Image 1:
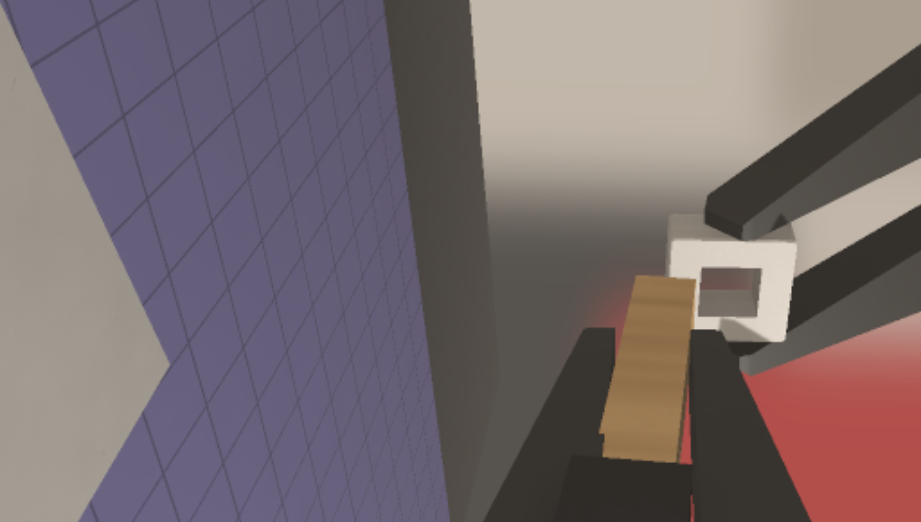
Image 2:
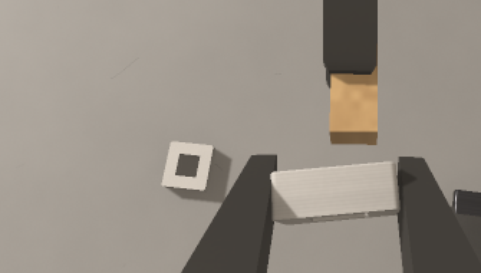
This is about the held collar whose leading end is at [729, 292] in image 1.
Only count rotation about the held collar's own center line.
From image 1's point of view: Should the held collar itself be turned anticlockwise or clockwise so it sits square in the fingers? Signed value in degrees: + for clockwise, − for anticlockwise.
-3
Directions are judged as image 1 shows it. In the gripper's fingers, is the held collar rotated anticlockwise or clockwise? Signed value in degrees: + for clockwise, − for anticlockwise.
3
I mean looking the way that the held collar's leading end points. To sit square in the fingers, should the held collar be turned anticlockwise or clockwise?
Clockwise
